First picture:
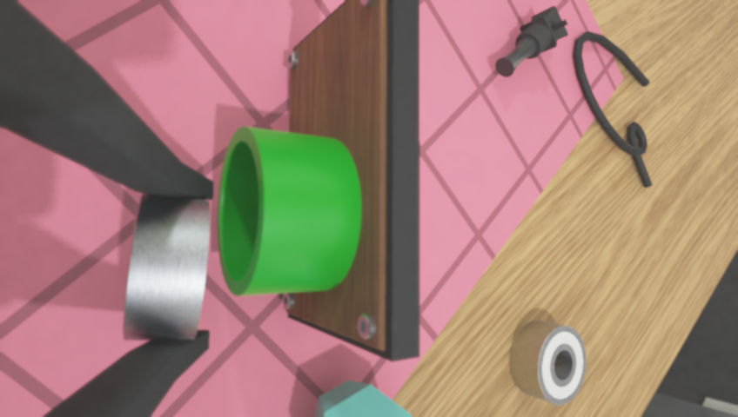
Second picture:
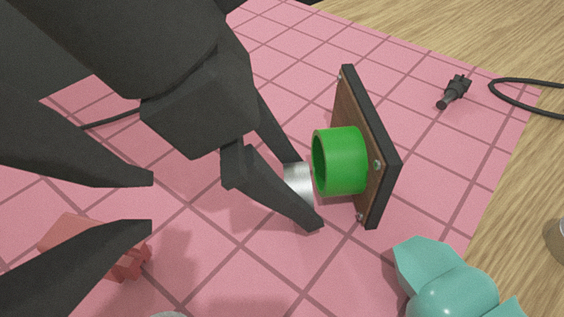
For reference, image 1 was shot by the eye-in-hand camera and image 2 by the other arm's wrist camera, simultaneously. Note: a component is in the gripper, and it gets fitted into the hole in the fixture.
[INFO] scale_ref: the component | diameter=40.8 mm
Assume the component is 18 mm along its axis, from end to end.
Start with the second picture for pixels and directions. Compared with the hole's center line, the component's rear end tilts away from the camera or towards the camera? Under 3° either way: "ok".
away
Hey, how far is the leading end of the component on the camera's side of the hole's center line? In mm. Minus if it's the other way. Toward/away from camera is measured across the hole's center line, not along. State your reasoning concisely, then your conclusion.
The second picture: leading end at (311, 189), hole at (318, 163)
The first picture: leading end at (200, 268), hole at (236, 210)
Let g be the gap along the axis, d the offset away from the second picture's camera, and s the offset downward in the second picture
s ≈ 18.0 mm
In the second picture it looks 6.9 mm out along the axis: 0.98 g + 0.22 d - 0.01 s = 6.9
In the first picture it looks 17.4 mm across the axis (down is positive): -0.58 d + 0.81 s = 17.4
Solving: g = 8.3 mm, d = -4.9 mm
Answer: 4.9
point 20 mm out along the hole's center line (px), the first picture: (162, 208)
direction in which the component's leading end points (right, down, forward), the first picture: [0.90, 0.11, 0.41]
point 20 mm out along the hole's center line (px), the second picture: (291, 166)
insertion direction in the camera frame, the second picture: [0.99, -0.09, 0.12]
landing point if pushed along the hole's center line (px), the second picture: (322, 188)
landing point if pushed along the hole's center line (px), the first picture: (228, 267)
